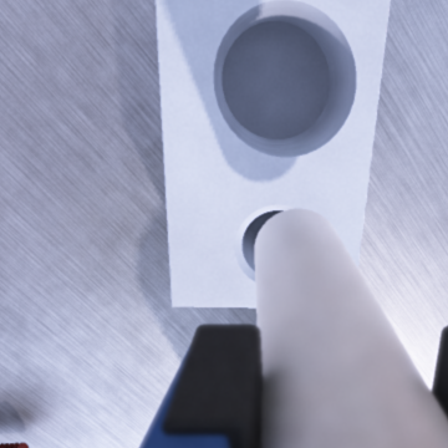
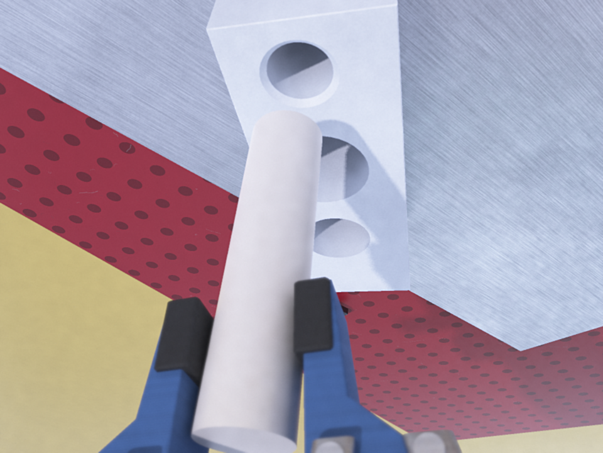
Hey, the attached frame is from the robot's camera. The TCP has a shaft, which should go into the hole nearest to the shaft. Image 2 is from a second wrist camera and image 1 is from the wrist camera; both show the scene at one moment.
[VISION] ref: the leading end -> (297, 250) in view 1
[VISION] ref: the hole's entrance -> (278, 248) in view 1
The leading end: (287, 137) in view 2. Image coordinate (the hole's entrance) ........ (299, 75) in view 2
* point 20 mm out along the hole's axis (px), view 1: (283, 275)
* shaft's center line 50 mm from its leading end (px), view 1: (332, 370)
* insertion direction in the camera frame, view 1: [-0.10, -0.41, 0.91]
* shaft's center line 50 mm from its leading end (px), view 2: (265, 289)
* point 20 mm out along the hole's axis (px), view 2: (293, 120)
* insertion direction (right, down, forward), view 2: [0.08, -0.79, 0.60]
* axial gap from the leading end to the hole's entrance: 20 mm
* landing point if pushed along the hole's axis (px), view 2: (293, 93)
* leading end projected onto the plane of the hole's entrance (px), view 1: (290, 227)

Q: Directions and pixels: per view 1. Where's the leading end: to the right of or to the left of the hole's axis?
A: right

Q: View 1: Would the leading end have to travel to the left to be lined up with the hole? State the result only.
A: yes

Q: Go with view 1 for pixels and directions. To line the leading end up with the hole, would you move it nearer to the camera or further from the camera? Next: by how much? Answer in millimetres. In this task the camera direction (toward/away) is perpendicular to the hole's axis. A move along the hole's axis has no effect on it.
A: further, 5 mm

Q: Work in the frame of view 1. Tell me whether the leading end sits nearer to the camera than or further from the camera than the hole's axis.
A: nearer
